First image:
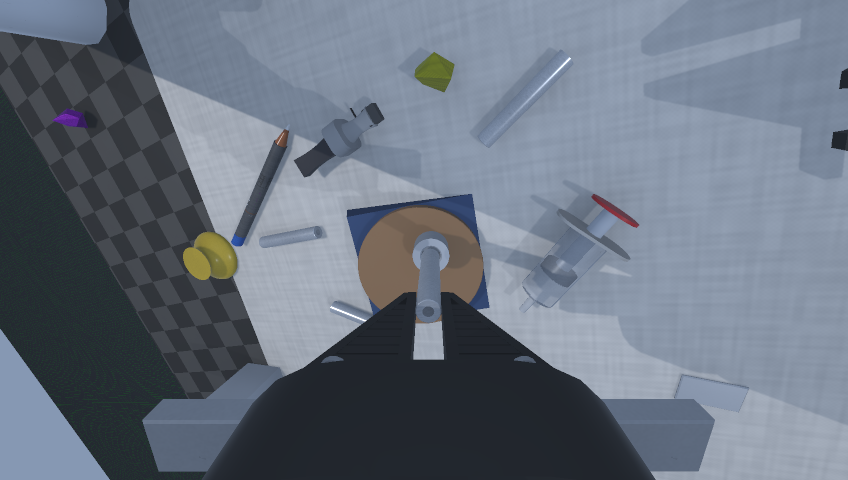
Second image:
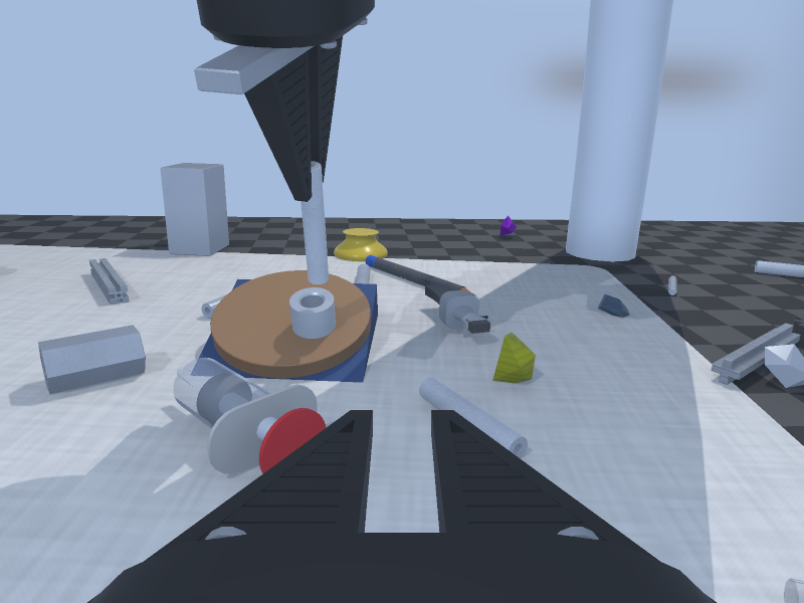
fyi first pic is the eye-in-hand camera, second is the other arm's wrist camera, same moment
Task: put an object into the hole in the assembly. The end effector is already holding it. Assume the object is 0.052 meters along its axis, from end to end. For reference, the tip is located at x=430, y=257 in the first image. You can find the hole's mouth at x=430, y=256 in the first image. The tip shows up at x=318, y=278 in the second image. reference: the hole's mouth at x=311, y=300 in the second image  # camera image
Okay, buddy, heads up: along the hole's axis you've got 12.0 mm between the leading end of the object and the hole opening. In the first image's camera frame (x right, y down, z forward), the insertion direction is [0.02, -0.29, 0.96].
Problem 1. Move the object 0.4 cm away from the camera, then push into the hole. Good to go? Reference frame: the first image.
Yes. It's already straight, so go ahead.
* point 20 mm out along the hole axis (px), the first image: x=430, y=271
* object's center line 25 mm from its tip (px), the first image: x=429, y=278
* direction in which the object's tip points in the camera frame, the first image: [0.02, -0.28, 0.96]
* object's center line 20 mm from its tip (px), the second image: x=315, y=238
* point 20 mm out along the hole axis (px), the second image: x=308, y=262
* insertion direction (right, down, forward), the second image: [-0.01, 0.81, 0.59]
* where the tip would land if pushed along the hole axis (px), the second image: x=320, y=301
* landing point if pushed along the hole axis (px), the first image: x=430, y=249
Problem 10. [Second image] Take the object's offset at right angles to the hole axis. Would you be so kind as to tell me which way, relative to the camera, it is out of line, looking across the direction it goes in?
Toward the camera
